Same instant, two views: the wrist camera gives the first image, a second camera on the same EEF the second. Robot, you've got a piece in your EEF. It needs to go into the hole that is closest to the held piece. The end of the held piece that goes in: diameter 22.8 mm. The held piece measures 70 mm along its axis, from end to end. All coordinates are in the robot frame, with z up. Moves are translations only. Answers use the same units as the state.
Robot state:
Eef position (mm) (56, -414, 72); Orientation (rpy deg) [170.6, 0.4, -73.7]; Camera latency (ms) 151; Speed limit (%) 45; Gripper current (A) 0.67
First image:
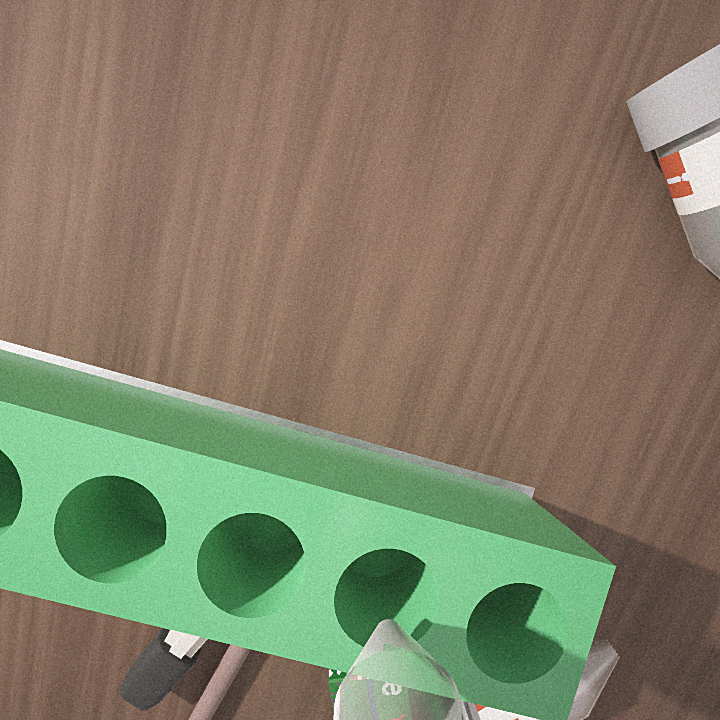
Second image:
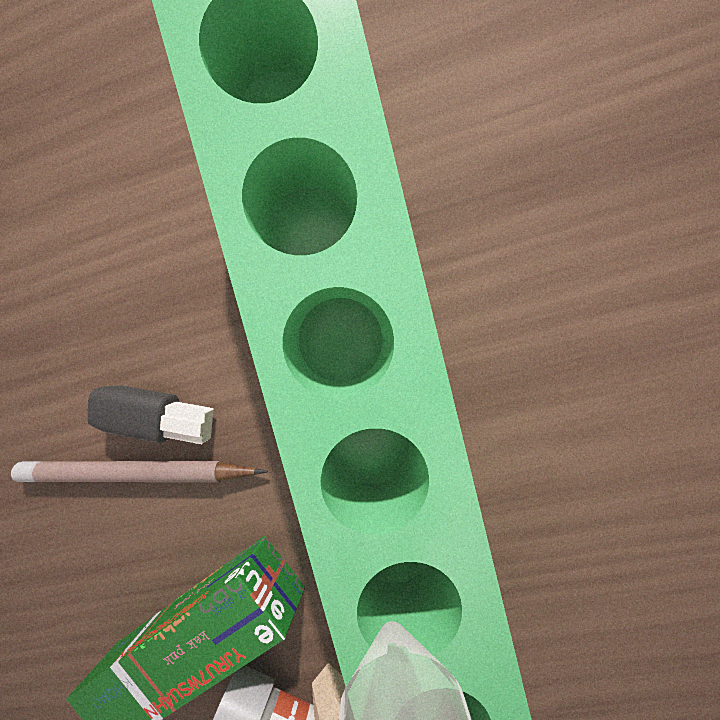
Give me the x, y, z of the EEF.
(56, -414, 72)
